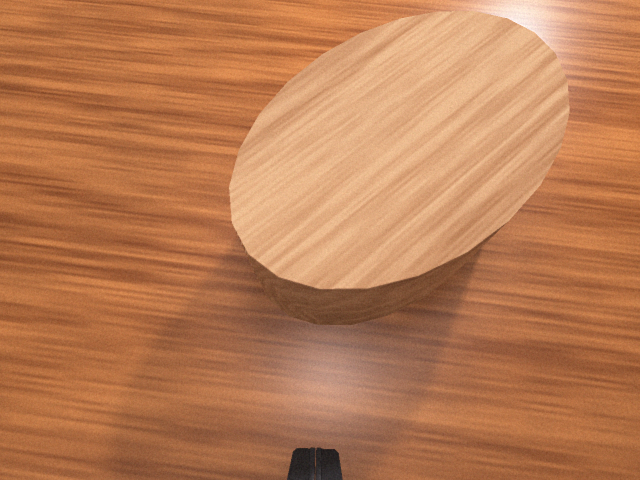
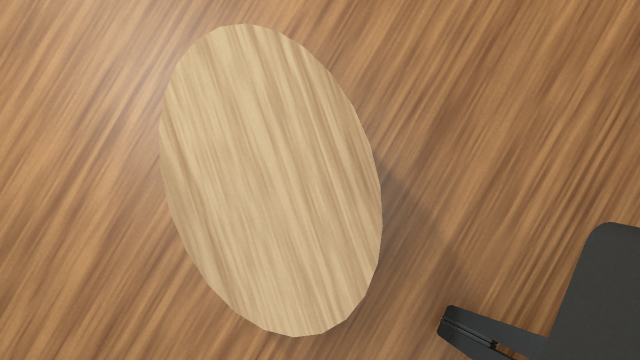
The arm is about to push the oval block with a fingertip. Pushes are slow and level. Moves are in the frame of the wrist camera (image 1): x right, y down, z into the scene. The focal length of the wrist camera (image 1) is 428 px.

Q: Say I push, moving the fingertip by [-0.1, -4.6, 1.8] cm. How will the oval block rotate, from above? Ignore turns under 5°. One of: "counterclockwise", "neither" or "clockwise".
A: clockwise
